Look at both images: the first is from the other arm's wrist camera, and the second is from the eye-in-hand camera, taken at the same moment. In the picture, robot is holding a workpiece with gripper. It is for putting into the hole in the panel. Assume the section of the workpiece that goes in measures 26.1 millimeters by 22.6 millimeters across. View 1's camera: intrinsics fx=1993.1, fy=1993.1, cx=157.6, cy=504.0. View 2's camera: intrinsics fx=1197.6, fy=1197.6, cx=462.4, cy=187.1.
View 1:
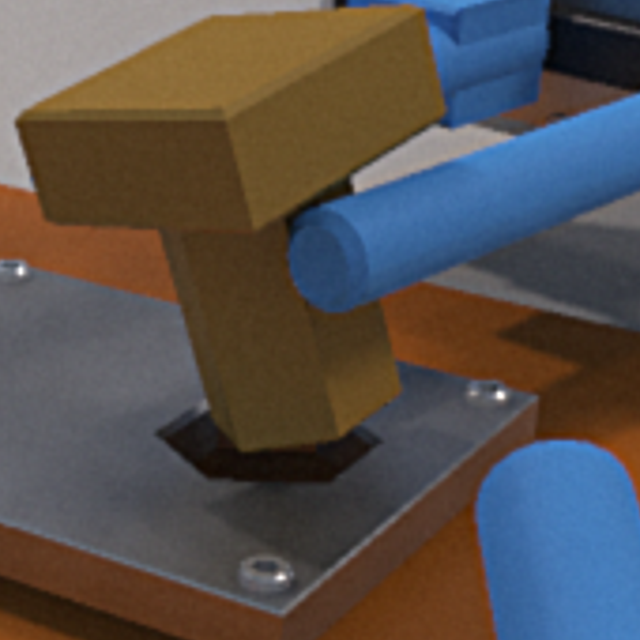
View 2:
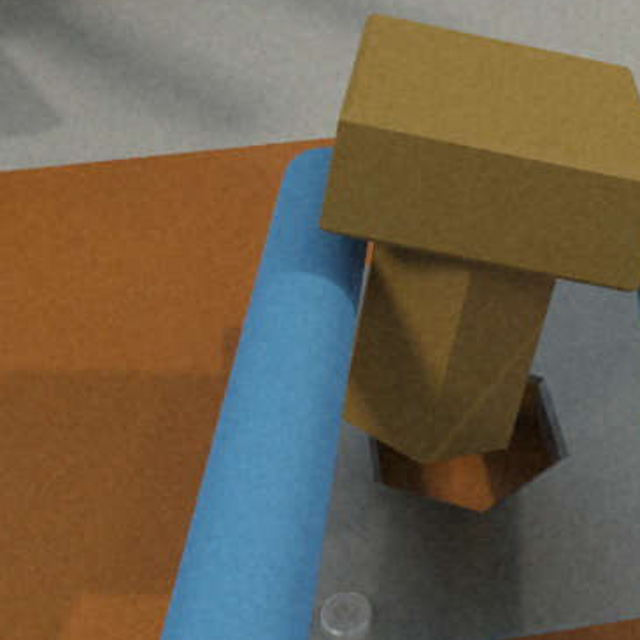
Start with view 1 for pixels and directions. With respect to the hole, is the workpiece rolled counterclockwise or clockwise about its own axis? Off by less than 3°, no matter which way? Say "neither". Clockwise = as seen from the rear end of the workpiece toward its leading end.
Clockwise
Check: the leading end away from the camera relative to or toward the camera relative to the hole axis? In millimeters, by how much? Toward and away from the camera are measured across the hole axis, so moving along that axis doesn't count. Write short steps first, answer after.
View 1: leading end at (306, 410), hole at (268, 437)
View 2: leading end at (424, 408), hole at (463, 427)
Let g be the gap along the axis, d the offset away from view 1's camera, and s the offset to the right in view 1
s ≈ 4.9 mm
In view 1 it looks 3.8 mm out along the axis: 0.9 g + 0.43 d = 3.8
In view 2 it looks 2.8 mm out along the axis: 0.69 g - 0.58 d - 0.44 s = 2.8
Solving: g = 5.3 mm, d = -2.2 mm
=> Toward, 2.2 mm
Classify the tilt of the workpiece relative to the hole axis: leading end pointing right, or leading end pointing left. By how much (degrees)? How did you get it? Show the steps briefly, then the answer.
Leading end at (306, 410)
30 mm back along its center line: (251, 197)
If it were straight, that would be at (318, 191)
The difference has a component of 67.4 px left
At about 8.01 px/mm, that's 67.4 / 8.01 = 8.4 mm
Its rear end leans asin(8.4 / 30) = 16° that way, so its leading end points right
=> Right, 16°
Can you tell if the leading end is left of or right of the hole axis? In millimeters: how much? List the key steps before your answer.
Leading end at (306, 410), hole at (268, 437)
Gap along the axis ≈ 5.3 mm
Pushed straight in, it lands at (304, 446)
Its miss has a component of 36.9 px right
Scale that way ≈ 7.51 px/mm
Offset = 36.9 / 7.51 = 4.9 mm
=> Right, 4.9 mm
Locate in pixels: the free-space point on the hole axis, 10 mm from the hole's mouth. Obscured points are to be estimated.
(271, 368)
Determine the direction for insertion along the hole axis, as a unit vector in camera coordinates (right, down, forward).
[-0.02, 0.89, 0.46]
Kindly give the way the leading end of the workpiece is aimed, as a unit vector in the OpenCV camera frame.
[0.26, 0.87, 0.42]
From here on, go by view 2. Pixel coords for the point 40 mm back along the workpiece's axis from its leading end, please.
(490, 146)
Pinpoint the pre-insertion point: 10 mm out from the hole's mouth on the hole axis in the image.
(462, 375)
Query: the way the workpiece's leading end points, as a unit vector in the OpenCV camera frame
[-0.21, 0.88, 0.42]
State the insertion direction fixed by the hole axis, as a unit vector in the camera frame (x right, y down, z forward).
[0.01, 0.82, 0.57]
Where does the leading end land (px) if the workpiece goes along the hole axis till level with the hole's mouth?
(426, 434)
